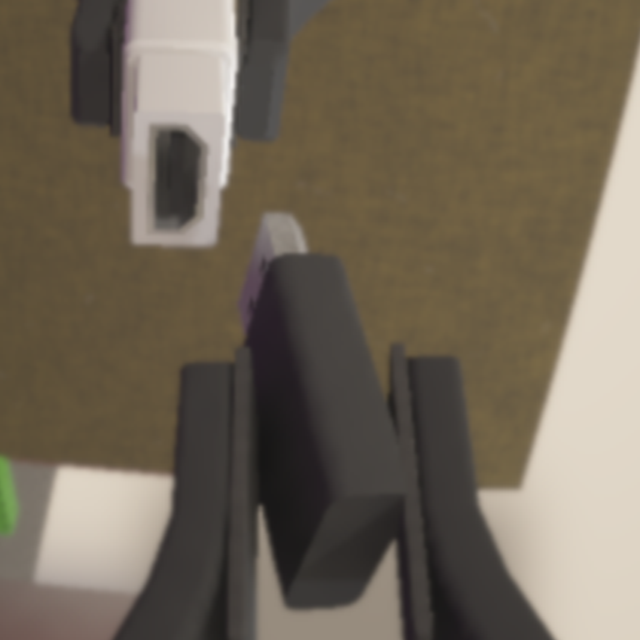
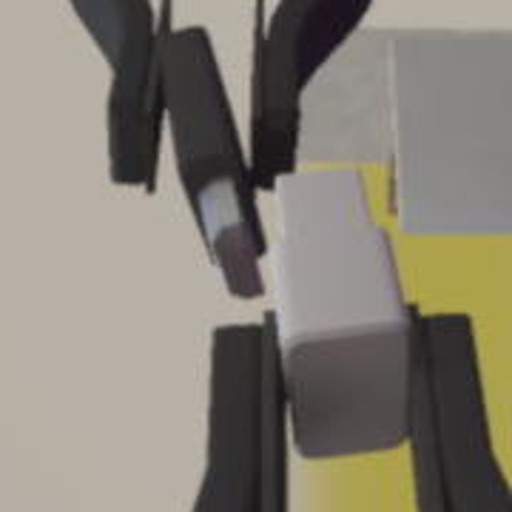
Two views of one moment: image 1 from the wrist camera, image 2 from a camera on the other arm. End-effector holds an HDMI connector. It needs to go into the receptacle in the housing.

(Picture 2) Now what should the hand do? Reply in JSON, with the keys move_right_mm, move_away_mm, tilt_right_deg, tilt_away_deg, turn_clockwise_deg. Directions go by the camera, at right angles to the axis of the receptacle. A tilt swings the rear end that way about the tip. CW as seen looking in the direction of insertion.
{"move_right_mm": 10.6, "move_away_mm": -7.8, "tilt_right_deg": 6, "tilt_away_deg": 0, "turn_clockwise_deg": -8}
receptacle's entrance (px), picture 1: [176, 181]
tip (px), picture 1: [270, 259]
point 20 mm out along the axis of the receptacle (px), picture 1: [178, 322]
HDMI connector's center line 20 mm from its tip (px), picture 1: [305, 401]
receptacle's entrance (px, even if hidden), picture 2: [322, 231]
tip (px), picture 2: [236, 265]
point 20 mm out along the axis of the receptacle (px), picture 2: [304, 122]
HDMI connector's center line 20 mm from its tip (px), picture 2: [213, 160]
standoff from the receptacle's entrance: 3.5 mm
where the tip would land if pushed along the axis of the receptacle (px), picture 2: [238, 287]
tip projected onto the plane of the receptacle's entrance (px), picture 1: [268, 236]
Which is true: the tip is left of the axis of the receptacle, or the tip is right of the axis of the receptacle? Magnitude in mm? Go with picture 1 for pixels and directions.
9.7 mm right
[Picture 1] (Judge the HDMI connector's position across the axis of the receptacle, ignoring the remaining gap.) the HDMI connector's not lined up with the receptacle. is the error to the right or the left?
to the right
